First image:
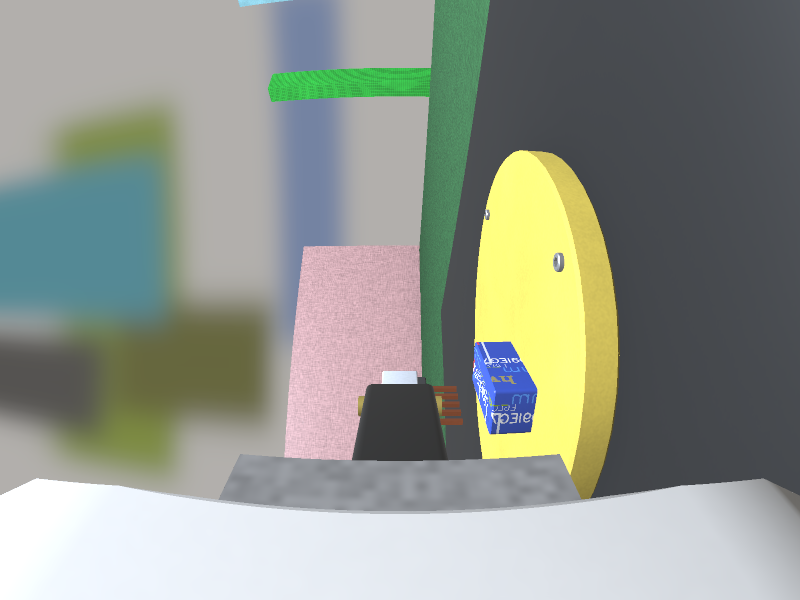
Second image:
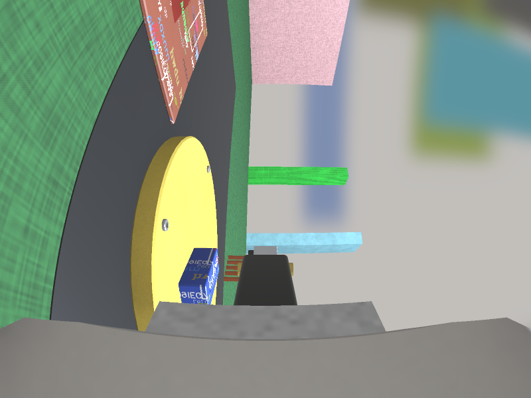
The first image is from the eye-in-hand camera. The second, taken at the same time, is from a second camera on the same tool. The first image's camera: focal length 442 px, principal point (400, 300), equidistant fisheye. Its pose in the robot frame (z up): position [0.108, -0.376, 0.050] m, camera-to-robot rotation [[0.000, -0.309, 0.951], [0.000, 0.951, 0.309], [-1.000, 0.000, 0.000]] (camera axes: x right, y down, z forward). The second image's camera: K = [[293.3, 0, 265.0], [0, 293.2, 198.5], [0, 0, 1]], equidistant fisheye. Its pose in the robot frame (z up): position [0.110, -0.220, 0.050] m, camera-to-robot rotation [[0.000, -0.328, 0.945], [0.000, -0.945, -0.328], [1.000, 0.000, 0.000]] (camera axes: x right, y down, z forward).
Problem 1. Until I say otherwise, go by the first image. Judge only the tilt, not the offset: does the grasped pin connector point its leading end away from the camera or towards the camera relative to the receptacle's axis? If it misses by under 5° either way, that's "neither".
neither
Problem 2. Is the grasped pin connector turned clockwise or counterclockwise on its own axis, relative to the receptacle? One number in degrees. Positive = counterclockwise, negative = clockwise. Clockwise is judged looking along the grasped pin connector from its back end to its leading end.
-1
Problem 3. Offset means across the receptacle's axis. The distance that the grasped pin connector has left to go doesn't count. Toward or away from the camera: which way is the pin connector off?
Away from the camera
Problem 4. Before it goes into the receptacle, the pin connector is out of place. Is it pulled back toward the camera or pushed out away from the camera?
Pushed out
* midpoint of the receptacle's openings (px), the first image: (481, 384)
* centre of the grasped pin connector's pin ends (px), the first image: (459, 404)
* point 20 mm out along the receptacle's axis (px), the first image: (420, 385)
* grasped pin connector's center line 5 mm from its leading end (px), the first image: (444, 404)
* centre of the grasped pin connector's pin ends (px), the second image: (226, 267)
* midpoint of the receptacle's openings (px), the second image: (213, 277)
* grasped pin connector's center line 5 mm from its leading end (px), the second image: (236, 267)
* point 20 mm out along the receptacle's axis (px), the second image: (252, 278)
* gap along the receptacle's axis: 7 mm
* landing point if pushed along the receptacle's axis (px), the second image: (211, 267)
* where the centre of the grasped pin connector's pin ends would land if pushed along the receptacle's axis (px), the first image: (480, 403)
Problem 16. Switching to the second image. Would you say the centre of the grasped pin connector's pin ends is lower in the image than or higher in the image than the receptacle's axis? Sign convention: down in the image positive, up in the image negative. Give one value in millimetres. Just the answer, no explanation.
-5
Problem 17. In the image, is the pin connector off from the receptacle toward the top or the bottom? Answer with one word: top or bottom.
top
